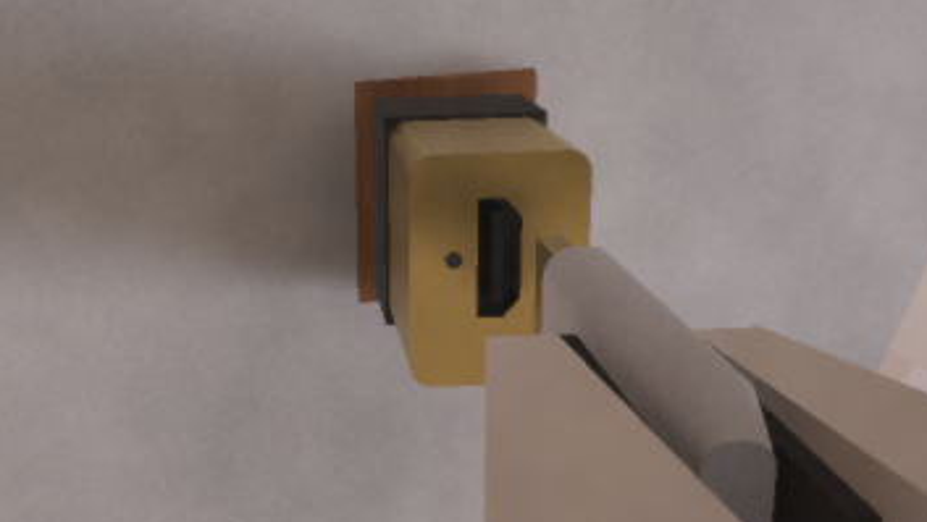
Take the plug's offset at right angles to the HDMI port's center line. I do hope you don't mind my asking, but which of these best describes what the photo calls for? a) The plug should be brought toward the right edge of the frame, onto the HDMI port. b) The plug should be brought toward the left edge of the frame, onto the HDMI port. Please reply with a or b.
b
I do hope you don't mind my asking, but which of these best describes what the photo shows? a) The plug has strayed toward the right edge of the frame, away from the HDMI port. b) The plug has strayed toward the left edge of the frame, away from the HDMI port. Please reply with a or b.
a
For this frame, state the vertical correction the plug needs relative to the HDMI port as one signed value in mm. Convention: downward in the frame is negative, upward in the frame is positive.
+1 mm
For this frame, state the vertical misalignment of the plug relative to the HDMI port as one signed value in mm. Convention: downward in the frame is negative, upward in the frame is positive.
-1 mm
